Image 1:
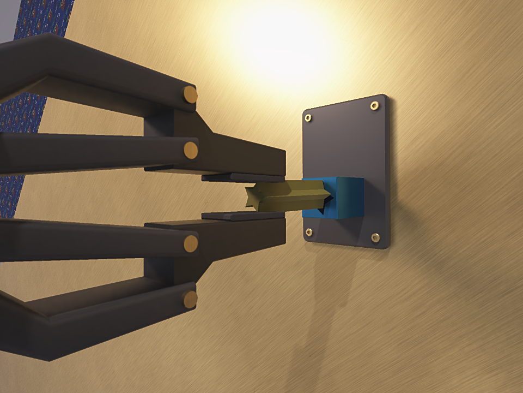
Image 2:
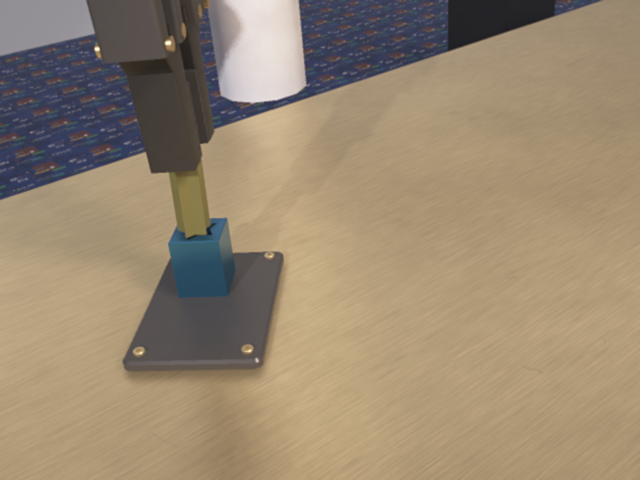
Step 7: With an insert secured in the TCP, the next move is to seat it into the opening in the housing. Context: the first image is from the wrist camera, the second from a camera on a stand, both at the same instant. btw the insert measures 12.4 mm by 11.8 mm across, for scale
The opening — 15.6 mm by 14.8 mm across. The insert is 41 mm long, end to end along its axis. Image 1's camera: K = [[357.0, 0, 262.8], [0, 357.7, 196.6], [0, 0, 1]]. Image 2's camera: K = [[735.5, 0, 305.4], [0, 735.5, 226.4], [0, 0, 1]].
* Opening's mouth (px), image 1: (318, 197)
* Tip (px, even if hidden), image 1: (319, 194)
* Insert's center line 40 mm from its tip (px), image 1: (255, 197)
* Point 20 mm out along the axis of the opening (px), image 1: (290, 198)
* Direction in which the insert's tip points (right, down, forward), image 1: [0.70, -0.03, 0.72]
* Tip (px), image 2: (195, 231)
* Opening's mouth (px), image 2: (198, 229)
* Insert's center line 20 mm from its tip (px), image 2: (187, 182)
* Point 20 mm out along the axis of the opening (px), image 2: (189, 181)
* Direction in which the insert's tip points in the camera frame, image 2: [0.06, 0.89, 0.46]
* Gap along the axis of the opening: 0.3 mm
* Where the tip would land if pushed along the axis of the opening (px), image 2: (195, 231)
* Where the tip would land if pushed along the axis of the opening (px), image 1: (319, 194)

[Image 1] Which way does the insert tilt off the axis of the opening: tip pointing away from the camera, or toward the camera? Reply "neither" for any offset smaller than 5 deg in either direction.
neither

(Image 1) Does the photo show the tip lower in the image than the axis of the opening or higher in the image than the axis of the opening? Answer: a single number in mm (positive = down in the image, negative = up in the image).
-1.7

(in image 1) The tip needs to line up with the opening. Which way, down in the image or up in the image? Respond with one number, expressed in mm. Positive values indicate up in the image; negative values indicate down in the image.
-1.7

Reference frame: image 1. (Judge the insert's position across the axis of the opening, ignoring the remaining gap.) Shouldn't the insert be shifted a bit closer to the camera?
No

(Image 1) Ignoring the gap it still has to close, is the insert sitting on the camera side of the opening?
Yes

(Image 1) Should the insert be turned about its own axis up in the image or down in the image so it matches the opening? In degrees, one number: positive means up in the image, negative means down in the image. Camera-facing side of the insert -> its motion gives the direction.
0

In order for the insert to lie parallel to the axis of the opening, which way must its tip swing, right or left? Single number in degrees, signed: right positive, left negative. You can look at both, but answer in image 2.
2

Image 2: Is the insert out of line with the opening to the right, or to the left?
left

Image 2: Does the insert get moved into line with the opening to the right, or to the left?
right
